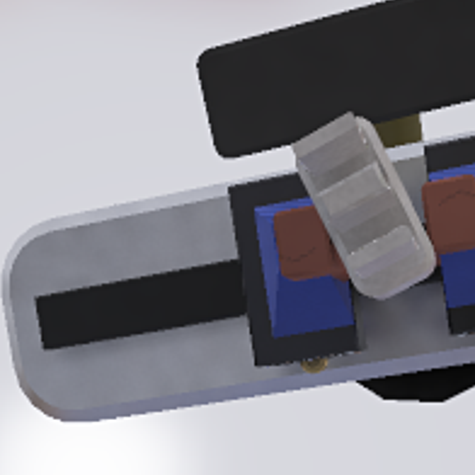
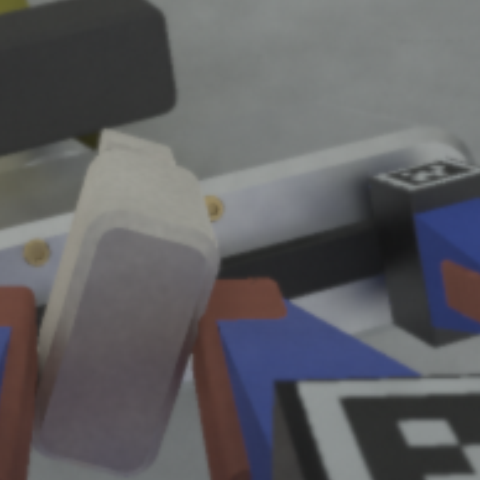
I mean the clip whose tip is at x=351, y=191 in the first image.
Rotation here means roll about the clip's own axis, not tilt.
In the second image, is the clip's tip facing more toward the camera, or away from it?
away
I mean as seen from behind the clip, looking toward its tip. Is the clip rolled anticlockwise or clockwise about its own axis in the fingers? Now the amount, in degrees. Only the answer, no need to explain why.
clockwise, 17.8°
